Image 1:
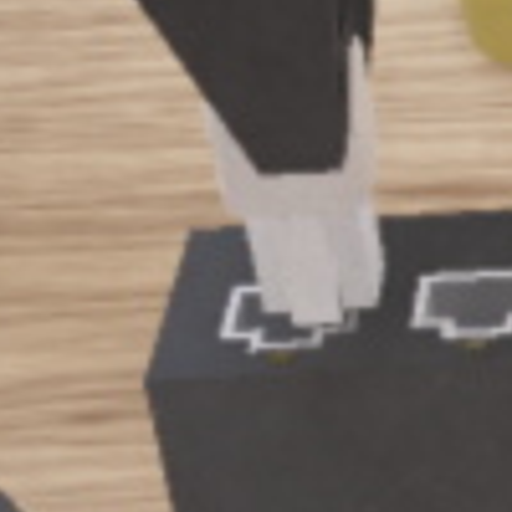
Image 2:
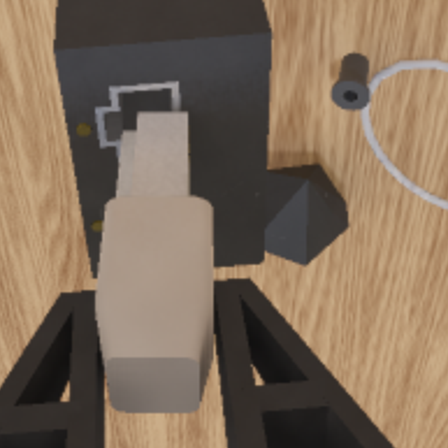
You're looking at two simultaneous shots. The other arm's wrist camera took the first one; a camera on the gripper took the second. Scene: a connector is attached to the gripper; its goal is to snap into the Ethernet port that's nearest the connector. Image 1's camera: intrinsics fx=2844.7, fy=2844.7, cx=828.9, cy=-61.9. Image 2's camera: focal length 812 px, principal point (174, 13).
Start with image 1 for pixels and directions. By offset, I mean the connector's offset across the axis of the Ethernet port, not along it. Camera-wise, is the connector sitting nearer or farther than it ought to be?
farther
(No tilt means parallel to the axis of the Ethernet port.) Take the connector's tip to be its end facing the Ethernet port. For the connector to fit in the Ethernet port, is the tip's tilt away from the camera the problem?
Yes
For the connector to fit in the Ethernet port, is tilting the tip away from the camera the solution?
No
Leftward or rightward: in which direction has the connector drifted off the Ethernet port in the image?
Rightward
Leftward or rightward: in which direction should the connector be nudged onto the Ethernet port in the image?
Leftward
